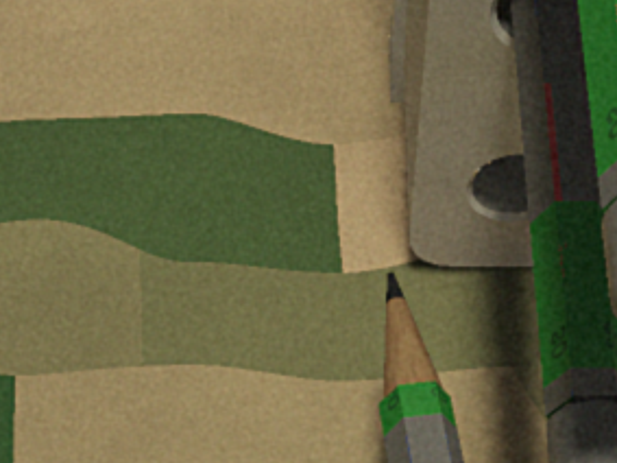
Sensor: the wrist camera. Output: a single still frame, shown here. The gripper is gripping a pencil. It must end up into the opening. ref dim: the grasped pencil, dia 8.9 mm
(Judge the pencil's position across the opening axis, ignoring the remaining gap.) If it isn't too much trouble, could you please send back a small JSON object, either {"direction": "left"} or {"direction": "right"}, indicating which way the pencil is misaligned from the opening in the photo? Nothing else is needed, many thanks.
{"direction": "left"}
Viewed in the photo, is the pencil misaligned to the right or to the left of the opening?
Left
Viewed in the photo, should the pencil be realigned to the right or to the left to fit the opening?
Right
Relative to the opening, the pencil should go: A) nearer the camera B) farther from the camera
B
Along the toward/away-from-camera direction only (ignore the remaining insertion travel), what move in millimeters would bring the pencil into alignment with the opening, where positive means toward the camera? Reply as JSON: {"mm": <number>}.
{"mm": -13.0}
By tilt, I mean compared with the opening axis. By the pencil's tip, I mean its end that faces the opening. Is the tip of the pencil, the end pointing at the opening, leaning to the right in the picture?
No
